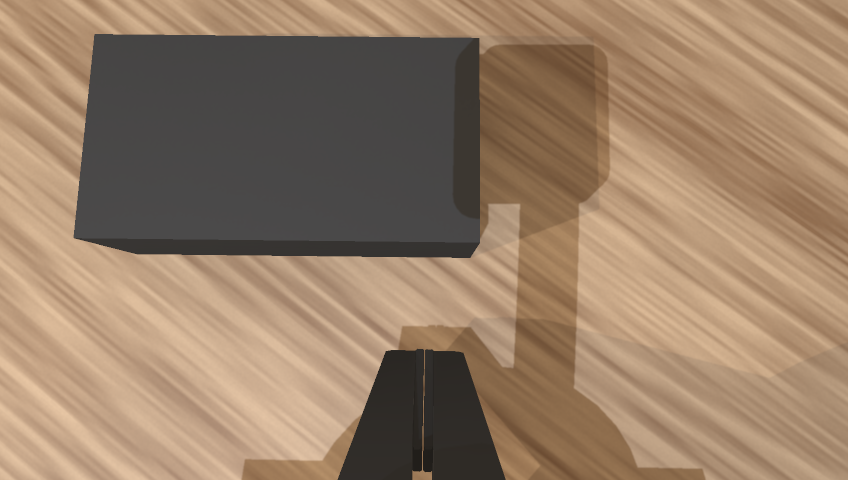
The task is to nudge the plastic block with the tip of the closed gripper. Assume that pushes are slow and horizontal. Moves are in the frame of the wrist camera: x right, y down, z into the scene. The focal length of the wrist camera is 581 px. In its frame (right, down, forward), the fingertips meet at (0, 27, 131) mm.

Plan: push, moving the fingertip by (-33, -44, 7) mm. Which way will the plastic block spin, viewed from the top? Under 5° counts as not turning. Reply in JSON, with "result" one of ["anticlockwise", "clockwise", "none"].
{"result": "none"}

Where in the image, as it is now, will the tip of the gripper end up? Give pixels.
(285, 167)

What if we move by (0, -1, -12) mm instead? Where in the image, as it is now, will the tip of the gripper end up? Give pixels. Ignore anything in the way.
(424, 371)

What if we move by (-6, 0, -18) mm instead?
(394, 379)
